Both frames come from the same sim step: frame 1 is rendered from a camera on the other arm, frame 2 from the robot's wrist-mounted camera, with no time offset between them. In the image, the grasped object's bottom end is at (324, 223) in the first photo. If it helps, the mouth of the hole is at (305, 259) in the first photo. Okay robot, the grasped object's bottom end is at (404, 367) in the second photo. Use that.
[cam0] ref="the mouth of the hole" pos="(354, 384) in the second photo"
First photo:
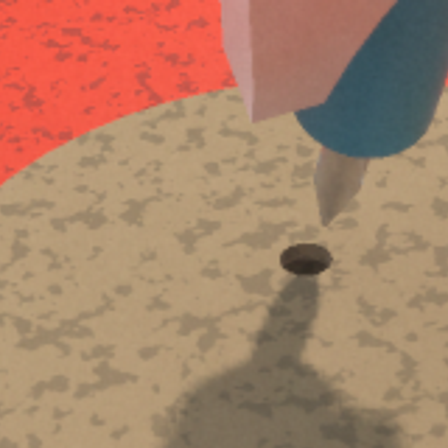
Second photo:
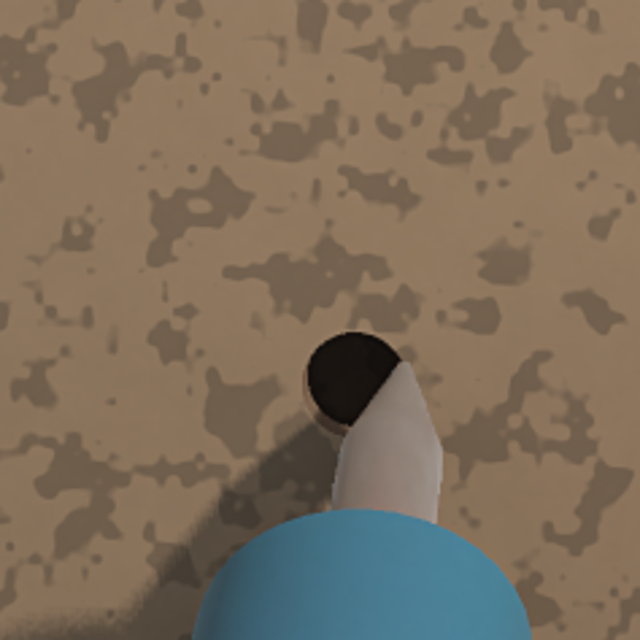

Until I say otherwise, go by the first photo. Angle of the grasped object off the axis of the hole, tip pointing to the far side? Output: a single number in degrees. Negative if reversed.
19
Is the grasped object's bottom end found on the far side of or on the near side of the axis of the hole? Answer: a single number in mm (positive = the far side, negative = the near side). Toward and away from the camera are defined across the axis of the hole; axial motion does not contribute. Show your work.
The first photo: tip at (324, 223), hole at (305, 259)
The second photo: tip at (404, 367), hole at (354, 384)
Let g be the gap along the axis, d the offset away from the first photo's camera, and s the offset to the right in the first photo
s ≈ 1.5 mm
In the first photo it looks 2.9 mm out along the axis: 0.8 g + 0.6 d = 2.9
In the second photo it looks -1.4 mm out along the axis: 0.27 g - 0.96 d + 0.04 s = -1.4
Solving: g = 2.1 mm, d = 2.1 mm
=> 2.1
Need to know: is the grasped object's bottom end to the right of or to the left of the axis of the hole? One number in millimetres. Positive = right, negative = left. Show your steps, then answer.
Tip at (324, 223), hole at (305, 259)
Gap along the axis ≈ 2.1 mm
Pushed straight in, it lands at (324, 243)
Its miss has a component of 17.8 px right
Scale that way ≈ 11.82 px/mm
Offset = 17.8 / 11.82 = 1.5 mm
=> 1.5
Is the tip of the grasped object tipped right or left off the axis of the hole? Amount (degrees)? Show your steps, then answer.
Tip at (324, 223)
20 mm back along its center line: (371, 64)
If it were straight, that would be at (331, 4)
The difference has a component of 41.1 px right
At about 13.32 px/mm, that's 41.1 / 13.32 = 3.1 mm
Its tail end leans asin(3.1 / 20) = 9° that way, so its tip points left
=> Left, 9°
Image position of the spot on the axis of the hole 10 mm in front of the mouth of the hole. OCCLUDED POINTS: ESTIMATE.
(308, 157)
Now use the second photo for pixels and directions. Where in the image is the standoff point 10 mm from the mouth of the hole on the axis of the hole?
(324, 452)
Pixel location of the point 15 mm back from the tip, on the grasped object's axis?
(367, 621)
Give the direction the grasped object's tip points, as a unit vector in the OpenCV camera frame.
[0.00, -0.34, 0.94]
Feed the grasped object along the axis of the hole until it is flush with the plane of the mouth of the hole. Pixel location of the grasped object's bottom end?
(408, 355)
